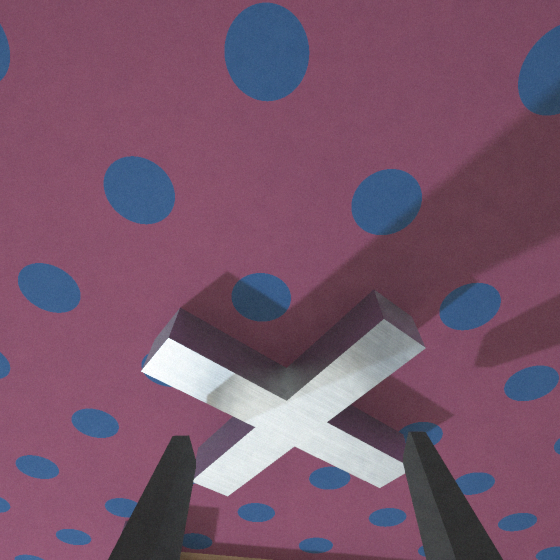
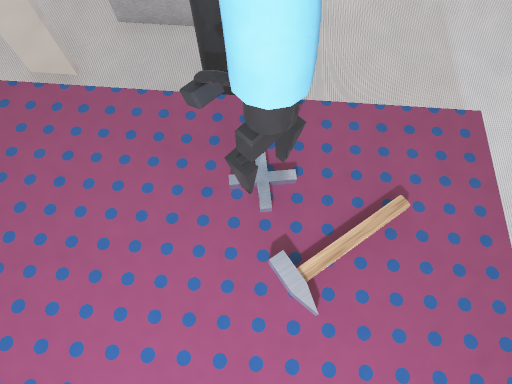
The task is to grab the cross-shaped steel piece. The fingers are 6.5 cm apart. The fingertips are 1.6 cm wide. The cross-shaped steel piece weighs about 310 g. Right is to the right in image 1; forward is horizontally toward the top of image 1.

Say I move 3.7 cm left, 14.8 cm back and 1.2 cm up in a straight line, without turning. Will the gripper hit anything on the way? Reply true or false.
false
